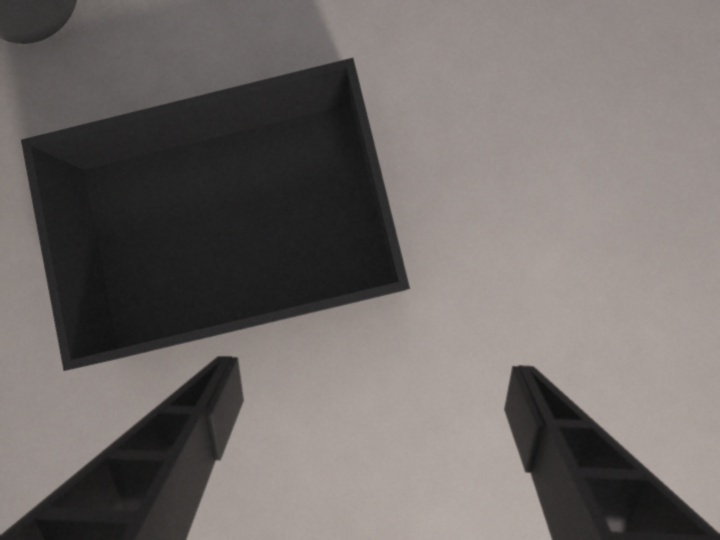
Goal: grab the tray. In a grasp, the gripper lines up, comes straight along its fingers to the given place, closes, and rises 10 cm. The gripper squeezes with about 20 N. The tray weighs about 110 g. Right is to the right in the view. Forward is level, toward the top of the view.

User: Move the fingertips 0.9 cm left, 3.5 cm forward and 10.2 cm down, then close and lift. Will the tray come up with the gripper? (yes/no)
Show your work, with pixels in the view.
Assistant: Open fingertips: (283, 273) and (427, 276)
Their height above the table: 1.0 cm
Way in: a finger hits the tray at (254, 325).
Answer: no

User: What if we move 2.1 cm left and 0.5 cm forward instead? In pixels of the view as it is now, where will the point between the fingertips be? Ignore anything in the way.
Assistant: (294, 364)

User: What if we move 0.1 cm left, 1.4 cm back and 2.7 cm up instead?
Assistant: (369, 471)

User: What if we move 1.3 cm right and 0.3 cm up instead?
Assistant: (422, 384)

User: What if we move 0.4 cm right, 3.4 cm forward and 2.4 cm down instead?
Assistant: (385, 266)

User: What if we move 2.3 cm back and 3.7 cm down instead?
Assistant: (374, 432)

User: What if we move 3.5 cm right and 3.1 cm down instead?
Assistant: (477, 367)
